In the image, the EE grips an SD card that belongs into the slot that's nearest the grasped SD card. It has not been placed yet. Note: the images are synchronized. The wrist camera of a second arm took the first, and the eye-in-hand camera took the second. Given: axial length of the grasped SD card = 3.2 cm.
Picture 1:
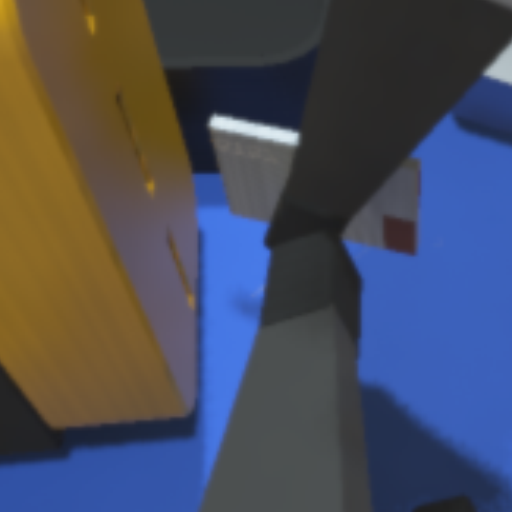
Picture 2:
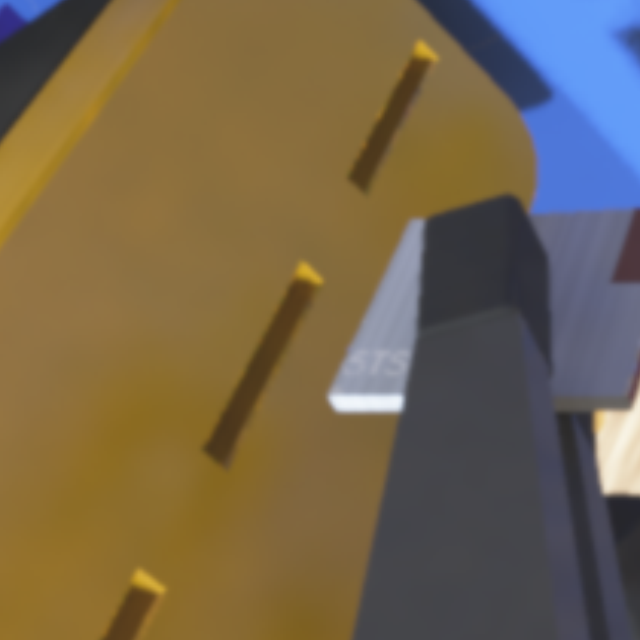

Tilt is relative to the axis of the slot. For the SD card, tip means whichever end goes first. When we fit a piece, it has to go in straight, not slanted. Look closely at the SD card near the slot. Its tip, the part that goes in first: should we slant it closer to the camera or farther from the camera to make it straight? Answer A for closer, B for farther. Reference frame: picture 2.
B

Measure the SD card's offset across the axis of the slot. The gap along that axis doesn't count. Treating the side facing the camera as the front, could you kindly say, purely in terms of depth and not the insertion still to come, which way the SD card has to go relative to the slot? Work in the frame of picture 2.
Toward the front

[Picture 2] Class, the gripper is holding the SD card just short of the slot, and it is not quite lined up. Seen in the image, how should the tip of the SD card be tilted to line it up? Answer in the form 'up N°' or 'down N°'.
down 16°

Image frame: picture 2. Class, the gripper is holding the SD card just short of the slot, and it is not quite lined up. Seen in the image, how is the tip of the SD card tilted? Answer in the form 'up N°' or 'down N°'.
up 16°

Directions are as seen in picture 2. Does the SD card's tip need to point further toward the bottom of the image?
Yes

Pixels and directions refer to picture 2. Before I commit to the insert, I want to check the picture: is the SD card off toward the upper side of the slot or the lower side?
It's off toward the upper side in the picture.
